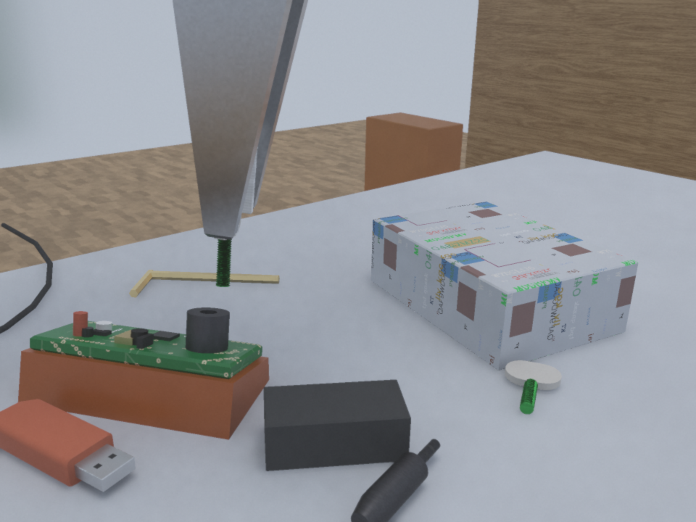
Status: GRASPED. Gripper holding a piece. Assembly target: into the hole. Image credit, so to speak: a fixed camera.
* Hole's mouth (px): x=208, y=312
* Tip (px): x=222, y=285
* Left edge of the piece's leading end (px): x=215, y=285
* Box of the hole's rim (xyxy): [199, 310, 217, 313]
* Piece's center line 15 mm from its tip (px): x=224, y=242
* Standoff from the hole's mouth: 10 mm
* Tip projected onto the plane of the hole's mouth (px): x=221, y=314
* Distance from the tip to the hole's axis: 5 mm
